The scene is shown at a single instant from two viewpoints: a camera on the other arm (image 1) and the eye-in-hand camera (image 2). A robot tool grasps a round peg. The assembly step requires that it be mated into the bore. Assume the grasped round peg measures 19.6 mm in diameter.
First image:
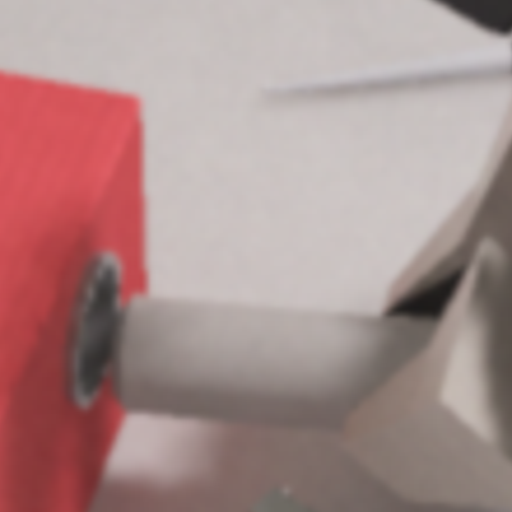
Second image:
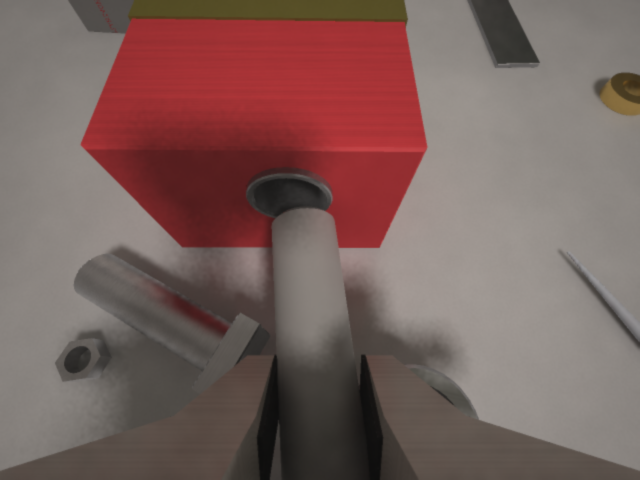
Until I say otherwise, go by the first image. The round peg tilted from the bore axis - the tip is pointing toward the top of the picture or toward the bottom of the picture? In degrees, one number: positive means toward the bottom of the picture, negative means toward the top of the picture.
+6
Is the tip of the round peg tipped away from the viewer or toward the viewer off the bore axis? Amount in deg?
2° toward
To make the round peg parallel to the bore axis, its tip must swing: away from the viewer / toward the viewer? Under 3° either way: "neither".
neither
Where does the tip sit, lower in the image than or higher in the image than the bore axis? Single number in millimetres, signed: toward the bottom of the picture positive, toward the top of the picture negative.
+2.9
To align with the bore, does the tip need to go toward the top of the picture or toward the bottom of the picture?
up
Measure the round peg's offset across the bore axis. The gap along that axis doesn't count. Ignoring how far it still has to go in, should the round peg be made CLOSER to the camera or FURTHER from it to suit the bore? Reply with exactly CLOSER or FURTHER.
CLOSER
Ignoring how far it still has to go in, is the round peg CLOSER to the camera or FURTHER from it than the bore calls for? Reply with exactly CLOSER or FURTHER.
FURTHER
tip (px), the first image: [120, 352]
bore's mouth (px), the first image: [100, 330]
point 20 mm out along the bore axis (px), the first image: [219, 354]
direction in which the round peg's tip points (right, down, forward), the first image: [-0.99, -0.11, 0.13]
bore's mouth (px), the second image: [289, 200]
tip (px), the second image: [302, 220]
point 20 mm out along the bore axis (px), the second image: [286, 265]
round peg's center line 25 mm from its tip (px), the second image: [310, 297]
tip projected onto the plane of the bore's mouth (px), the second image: [303, 214]
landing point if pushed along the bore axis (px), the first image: [108, 350]
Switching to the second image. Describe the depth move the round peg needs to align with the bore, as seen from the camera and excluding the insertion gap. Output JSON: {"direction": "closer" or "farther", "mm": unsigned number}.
{"direction": "closer", "mm": 8.0}
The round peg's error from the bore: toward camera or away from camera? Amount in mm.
Away from camera, 8.0 mm.
